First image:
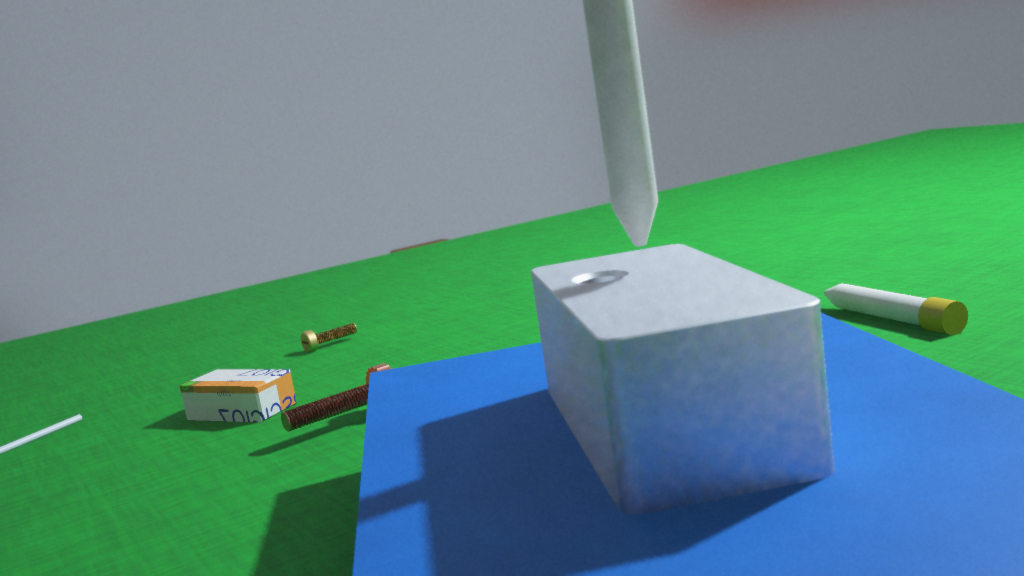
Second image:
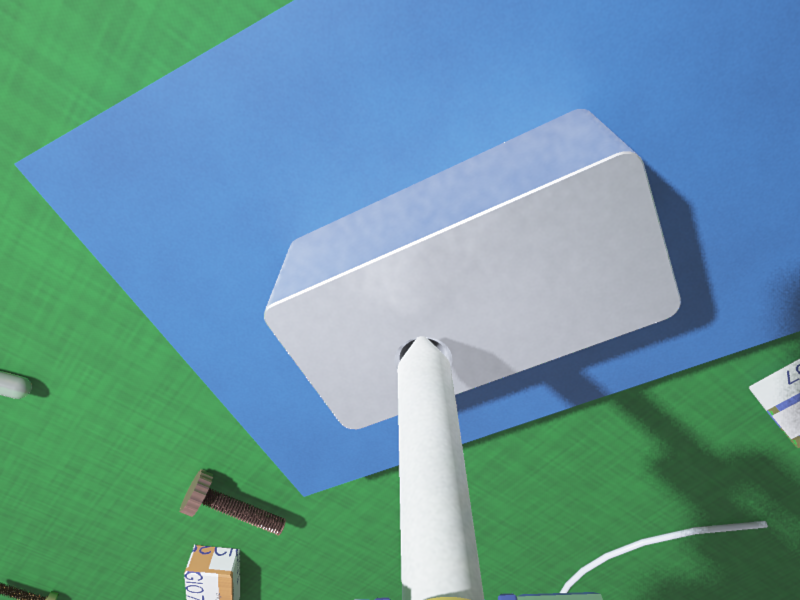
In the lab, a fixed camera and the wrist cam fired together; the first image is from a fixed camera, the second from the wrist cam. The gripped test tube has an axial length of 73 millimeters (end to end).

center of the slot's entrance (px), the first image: (600, 276)
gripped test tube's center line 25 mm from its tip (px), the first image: (626, 140)
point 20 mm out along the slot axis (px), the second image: (425, 419)

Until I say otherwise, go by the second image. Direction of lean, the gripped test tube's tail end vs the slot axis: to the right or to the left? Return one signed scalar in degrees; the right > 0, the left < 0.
1

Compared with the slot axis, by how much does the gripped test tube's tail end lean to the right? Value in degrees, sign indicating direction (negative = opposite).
1
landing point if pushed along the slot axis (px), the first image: (643, 272)
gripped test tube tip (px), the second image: (421, 341)
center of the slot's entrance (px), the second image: (423, 360)
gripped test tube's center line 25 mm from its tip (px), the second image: (428, 422)
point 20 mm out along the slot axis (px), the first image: (589, 195)
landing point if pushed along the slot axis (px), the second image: (421, 324)

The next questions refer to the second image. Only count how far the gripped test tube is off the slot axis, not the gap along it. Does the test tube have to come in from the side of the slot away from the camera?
No

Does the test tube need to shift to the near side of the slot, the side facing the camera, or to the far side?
far
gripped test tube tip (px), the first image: (640, 245)
